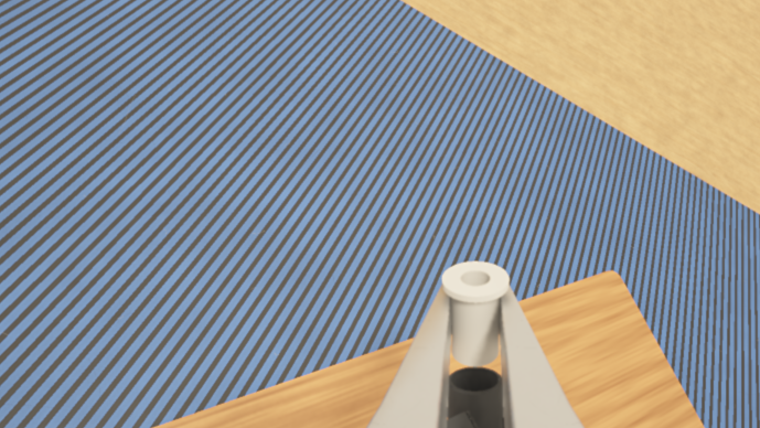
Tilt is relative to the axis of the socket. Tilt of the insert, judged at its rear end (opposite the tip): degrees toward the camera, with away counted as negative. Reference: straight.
12.3°

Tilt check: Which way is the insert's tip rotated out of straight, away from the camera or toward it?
The tip is rotated 12.3° away from the camera.
